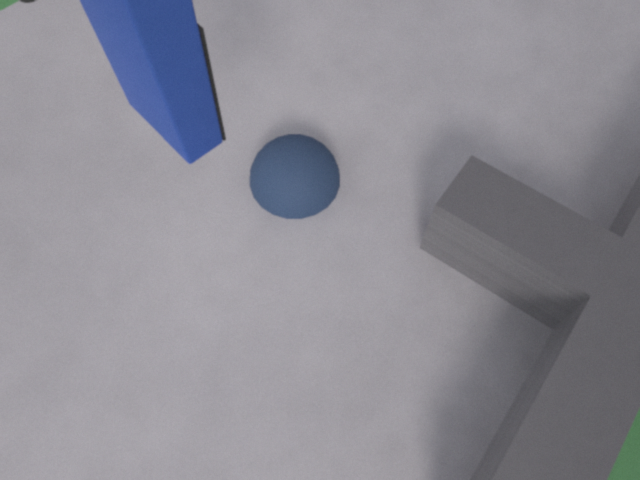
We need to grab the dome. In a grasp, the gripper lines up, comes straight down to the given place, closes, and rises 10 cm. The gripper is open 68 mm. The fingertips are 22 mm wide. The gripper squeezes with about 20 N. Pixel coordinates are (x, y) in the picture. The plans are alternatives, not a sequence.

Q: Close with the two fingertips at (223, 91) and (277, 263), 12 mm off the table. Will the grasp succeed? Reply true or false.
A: false

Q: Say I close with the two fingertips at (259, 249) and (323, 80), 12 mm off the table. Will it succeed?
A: No.

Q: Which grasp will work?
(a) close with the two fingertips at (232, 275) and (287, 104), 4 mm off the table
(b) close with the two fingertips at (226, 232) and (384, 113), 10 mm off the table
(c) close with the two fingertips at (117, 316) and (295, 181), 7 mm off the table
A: (a)
